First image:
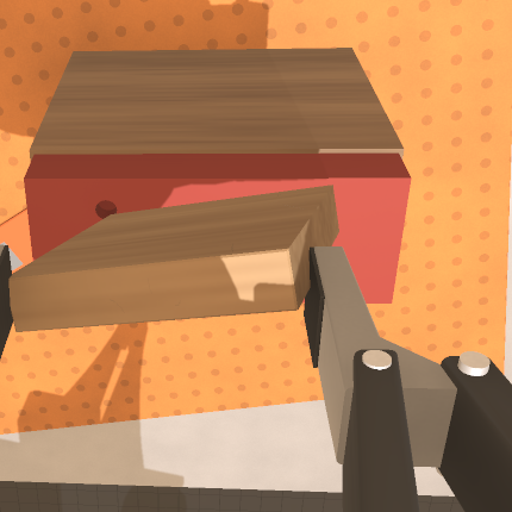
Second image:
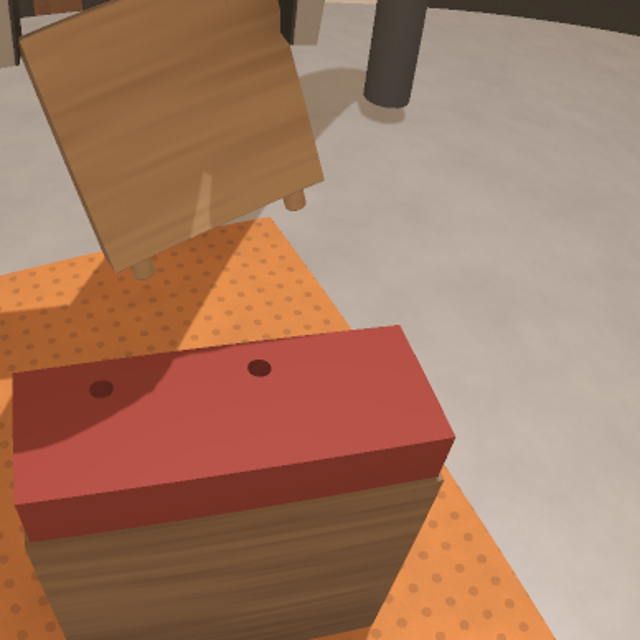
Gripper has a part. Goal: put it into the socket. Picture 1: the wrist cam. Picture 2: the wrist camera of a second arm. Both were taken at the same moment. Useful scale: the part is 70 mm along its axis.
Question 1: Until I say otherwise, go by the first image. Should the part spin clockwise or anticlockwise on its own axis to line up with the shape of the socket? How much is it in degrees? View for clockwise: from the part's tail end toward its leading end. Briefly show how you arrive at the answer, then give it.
Across its leading end, its midline runs from (224, 206) to (228, 226)
Matched to the socket, that would run from (226, 206) to (225, 226)
So it's rolled about 13° anticlockwise
Final answer: 13 degrees clockwise
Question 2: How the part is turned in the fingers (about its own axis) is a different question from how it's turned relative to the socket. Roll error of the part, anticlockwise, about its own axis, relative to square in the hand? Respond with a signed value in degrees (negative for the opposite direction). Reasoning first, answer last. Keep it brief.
Across its leading end, its midline runs from (224, 206) to (228, 226)
Square in the fingers, that would run from (226, 206) to (226, 226)
So it's rolled about 11° anticlockwise
Final answer: +11
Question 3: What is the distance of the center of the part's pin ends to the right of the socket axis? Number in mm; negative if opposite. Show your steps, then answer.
Leading end at (226, 216), socket at (177, 210)
Gap along the axis ≈ 35.3 mm
Pushed straight in, it lands at (223, 163)
Its miss has a component of 45.8 px to the right
Scale that way ≈ 3.2 px/mm
Offset = 45.8 / 3.2 = 14.3 mm
Final answer: +14.3
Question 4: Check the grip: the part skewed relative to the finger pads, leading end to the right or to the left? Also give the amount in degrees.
16 degrees right
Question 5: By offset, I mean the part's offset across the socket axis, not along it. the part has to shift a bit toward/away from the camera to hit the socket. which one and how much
away, 15.9 mm
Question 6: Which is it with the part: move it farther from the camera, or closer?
Move it farther from the camera, 15.9 mm.
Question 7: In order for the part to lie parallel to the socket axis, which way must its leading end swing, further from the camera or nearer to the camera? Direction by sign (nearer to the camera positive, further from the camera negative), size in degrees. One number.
+14
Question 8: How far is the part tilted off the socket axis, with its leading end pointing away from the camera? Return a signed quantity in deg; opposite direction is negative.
+14
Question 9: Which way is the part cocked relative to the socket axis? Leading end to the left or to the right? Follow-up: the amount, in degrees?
16 degrees right
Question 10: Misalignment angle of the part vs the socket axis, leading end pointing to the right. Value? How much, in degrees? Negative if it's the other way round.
+16
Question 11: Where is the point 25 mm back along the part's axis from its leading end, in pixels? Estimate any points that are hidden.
(201, 239)
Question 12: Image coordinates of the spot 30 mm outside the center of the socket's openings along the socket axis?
(174, 257)
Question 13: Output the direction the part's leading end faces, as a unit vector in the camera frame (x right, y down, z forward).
[0.35, -0.30, 0.89]
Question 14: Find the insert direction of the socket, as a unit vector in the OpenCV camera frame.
[0.07, -0.53, 0.84]
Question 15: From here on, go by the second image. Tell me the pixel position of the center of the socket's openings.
(181, 378)
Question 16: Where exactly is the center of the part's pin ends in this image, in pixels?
(222, 239)
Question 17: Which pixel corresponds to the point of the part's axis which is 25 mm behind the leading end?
(194, 156)
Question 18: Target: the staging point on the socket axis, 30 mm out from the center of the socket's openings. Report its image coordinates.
(179, 298)
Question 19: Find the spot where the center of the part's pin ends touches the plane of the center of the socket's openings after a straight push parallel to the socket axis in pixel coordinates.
(219, 333)
